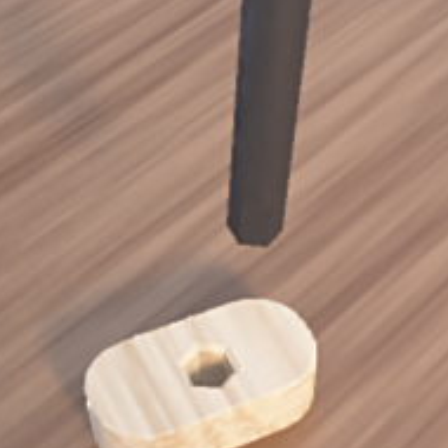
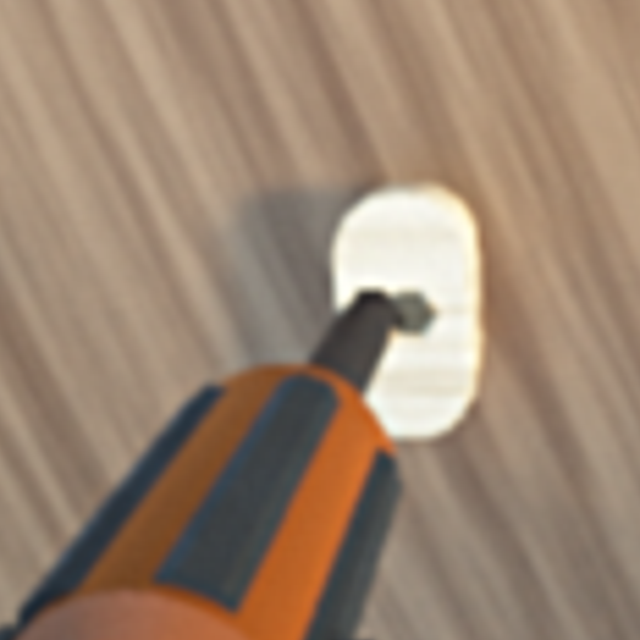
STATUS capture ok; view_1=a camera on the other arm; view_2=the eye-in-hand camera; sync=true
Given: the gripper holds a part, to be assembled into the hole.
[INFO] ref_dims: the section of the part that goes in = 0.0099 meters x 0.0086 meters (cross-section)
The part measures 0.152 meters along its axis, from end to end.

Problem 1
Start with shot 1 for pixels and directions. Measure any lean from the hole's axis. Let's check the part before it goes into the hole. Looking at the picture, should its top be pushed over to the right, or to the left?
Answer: Left
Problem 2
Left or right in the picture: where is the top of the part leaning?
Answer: Right
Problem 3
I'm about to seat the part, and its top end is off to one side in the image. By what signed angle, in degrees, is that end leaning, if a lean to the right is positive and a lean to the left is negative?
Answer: 3°
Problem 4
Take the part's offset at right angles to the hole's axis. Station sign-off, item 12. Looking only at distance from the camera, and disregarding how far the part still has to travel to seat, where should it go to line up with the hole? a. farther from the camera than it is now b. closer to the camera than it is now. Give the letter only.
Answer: b
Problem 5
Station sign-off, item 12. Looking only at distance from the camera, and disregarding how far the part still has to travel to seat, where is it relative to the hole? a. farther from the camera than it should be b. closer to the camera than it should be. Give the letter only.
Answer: a
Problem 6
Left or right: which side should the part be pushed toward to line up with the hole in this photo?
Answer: left
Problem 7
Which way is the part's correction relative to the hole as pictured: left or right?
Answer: Left
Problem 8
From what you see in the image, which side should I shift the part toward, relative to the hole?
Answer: The left
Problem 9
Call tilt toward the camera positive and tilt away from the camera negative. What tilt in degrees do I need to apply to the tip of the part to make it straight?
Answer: +2°
